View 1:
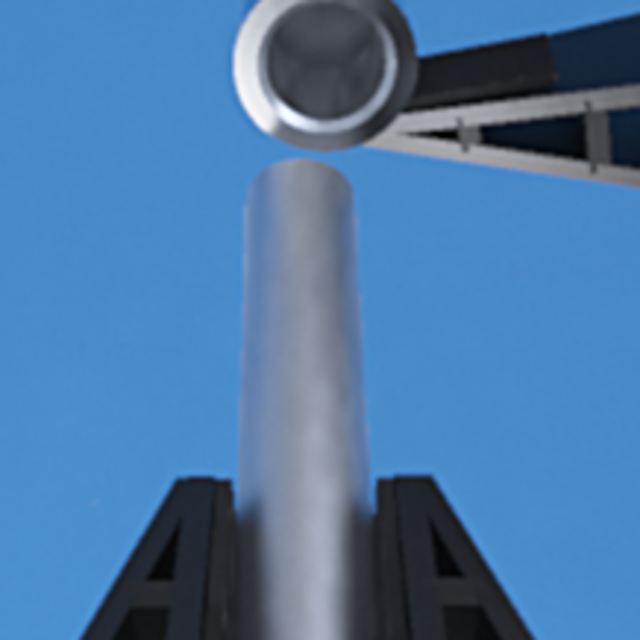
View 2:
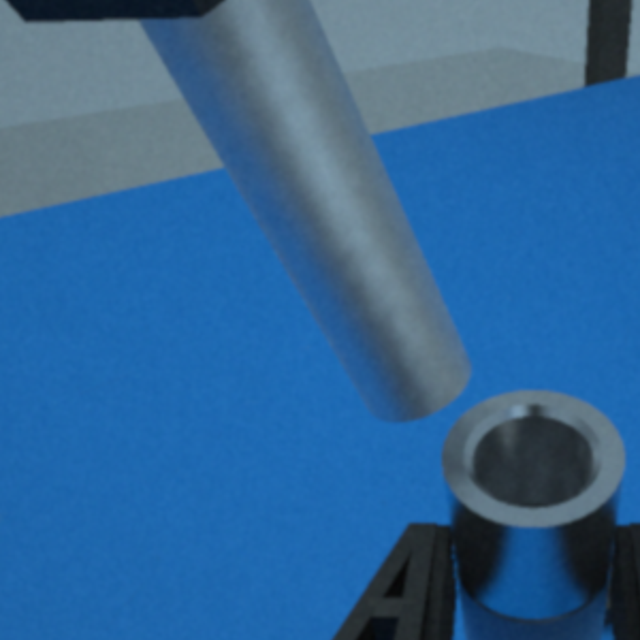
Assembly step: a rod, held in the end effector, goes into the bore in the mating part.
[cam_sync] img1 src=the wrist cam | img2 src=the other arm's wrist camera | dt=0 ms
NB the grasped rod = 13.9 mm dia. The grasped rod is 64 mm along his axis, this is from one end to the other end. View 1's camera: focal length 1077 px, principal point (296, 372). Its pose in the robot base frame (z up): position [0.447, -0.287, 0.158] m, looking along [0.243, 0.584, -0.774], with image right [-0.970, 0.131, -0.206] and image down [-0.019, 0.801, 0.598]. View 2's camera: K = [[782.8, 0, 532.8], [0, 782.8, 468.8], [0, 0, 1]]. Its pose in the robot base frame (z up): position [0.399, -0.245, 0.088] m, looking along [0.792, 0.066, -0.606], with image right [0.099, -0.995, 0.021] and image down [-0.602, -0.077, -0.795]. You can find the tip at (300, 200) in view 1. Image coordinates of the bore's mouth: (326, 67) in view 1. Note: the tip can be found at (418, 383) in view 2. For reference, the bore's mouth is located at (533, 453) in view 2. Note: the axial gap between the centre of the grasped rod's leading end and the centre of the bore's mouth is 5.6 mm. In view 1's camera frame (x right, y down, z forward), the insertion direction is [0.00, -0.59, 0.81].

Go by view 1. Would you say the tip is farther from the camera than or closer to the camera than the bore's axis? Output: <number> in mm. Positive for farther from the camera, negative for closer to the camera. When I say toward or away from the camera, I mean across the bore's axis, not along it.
15.2
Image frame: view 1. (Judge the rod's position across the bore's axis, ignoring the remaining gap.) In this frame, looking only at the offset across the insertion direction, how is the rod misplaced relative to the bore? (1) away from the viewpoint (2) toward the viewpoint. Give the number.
1
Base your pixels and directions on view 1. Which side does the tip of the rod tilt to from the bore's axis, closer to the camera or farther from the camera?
Closer
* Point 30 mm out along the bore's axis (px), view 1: (332, 173)
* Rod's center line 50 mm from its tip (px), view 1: (304, 550)
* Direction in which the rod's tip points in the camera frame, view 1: [-0.01, -0.80, 0.60]
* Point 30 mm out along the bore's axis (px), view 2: (533, 241)
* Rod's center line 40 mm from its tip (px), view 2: (245, 47)
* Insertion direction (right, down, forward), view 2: [0.00, 0.65, 0.76]
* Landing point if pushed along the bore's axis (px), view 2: (423, 415)
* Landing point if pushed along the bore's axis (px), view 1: (300, 180)
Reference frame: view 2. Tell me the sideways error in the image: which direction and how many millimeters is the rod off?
Left, 13.5 mm
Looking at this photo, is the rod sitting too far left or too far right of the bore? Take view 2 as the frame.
It's sitting too far left.
